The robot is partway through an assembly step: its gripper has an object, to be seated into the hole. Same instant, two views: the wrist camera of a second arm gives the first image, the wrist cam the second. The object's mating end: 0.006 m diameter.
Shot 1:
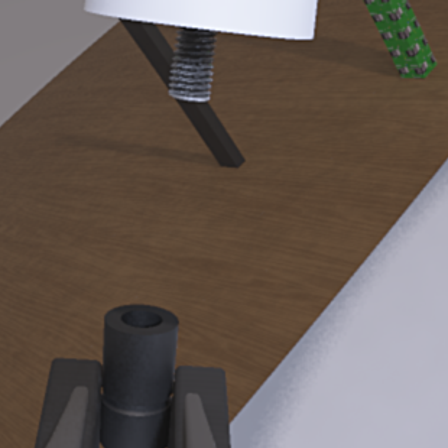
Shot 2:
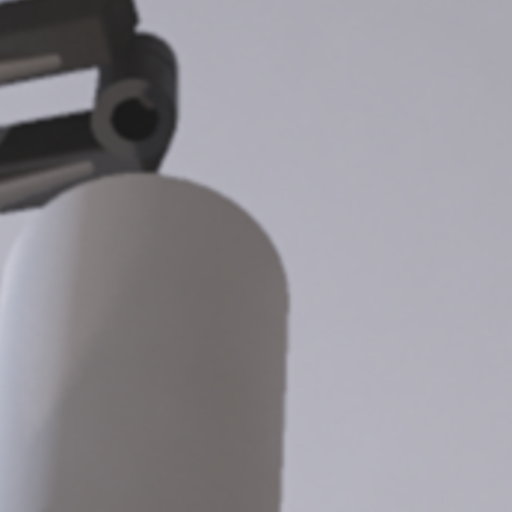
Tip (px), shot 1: (188,97)
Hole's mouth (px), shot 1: (141,319)
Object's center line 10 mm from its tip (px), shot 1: (197,28)
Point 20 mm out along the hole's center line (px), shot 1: (149,193)
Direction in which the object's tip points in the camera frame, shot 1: [-0.11, 0.83, 0.54]
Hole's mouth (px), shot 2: (134,119)
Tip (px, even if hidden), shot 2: (149,254)
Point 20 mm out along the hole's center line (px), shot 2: (130,175)
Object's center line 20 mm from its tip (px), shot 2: (141,342)
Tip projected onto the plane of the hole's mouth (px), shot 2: (154,147)
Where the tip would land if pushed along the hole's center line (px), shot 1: (170,316)
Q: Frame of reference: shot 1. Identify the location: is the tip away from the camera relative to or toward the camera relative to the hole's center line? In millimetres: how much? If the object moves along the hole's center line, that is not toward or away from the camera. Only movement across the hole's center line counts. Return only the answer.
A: 2 mm away
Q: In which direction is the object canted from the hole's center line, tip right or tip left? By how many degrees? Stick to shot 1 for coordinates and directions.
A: 2° left
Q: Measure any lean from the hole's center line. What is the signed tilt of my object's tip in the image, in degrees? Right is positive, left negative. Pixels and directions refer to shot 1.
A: -2°
